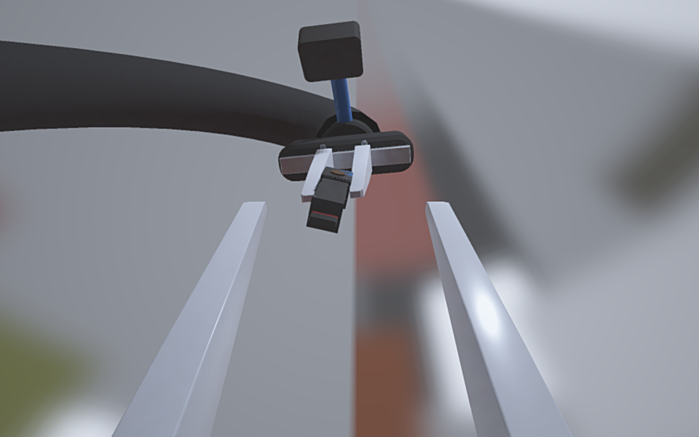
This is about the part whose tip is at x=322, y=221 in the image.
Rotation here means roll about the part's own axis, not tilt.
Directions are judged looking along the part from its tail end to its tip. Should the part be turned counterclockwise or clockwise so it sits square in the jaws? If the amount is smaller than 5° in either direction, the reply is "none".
clockwise
